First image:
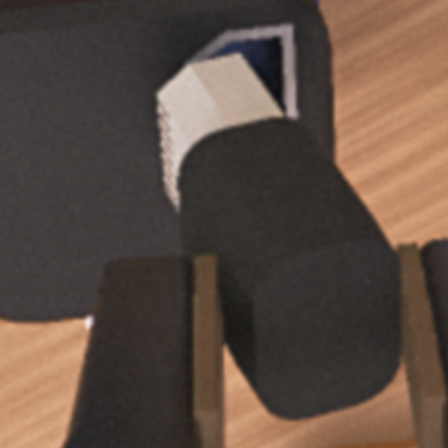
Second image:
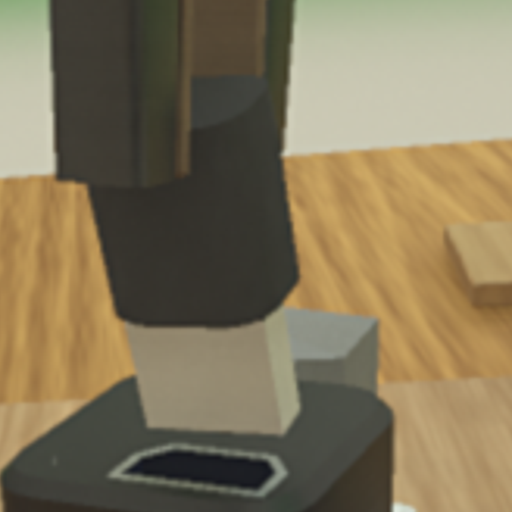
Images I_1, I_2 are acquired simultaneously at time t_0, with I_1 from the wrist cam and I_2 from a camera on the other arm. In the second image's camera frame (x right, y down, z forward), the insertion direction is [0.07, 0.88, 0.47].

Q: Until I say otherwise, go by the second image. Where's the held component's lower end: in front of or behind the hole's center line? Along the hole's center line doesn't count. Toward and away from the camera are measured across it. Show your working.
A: The second image: tip at [229, 411], hole at [204, 468]
The first image: tip at [202, 130], hole at [242, 111]
Let g be the gap along the axis, d the offset away from the second image's camera, and s the offset to the right in the second image
s ≈ 3.1 mm
In the second image it looks 6.3 mm out along the axis: 0.93 g + 0.37 d = 6.3
In the first image it looks -4.6 mm across the axis (right is positive): -0.97 d - 0.25 s = -4.6
Solving: g = 5.2 mm, d = 3.9 mm
Final answer: behind
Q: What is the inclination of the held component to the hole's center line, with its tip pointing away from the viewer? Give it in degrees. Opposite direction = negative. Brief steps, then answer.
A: If it were straight, the held component would be seen about 70° from end-on
It's seen about 61° from end-on
Its tail end leans 70 - 61 = 9° toward the viewer, so its tip points away from the viewer
Final answer: 9
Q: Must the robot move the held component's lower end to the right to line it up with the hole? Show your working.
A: Tip at [229, 411], hole at [204, 468]
Gap along the axis ≈ 5.2 mm
Pushed straight in, it lands at [230, 453]
Its miss has a component of 27.0 px to the right
Scale that way ≈ 8.65 px/mm
Offset = 27.0 / 8.65 = 3.1 mm
Final answer: no
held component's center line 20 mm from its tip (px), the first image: [267, 234]
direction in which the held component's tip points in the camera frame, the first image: [-0.31, -0.52, 0.80]
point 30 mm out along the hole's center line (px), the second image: [192, 204]
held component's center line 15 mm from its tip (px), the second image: [206, 293]
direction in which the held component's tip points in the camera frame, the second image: [0.21, 0.78, 0.59]
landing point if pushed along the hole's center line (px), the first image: [196, 107]
